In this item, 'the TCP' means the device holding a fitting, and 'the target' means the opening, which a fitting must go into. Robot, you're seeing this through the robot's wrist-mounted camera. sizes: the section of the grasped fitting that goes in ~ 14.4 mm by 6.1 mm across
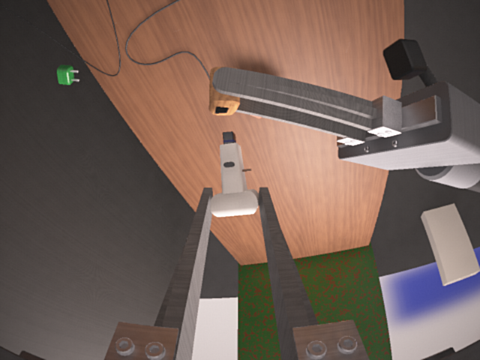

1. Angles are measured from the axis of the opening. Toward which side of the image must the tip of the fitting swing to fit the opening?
Right
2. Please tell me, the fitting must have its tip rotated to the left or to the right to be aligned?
To the right.
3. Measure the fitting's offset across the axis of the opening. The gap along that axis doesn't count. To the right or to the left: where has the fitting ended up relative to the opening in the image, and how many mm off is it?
To the right, 5 mm
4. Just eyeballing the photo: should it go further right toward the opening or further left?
It should go further left.
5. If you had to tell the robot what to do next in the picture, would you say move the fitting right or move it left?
I'd say move it left.
